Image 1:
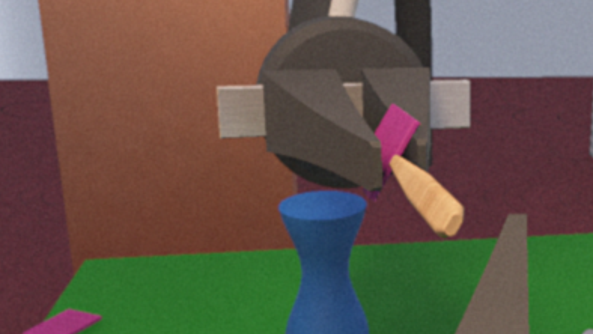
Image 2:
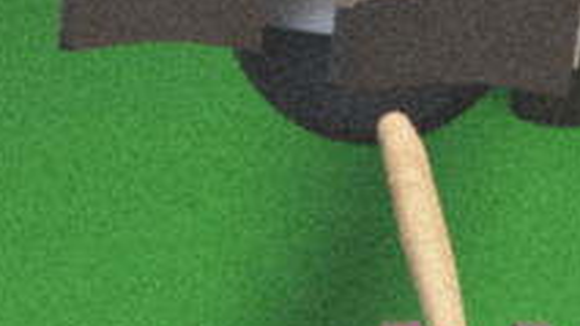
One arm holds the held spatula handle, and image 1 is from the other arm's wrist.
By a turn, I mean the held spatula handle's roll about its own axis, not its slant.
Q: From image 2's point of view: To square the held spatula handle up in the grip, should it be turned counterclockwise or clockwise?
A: Clockwise
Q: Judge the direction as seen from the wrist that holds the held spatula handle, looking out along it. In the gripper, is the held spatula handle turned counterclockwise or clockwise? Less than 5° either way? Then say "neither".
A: Counterclockwise
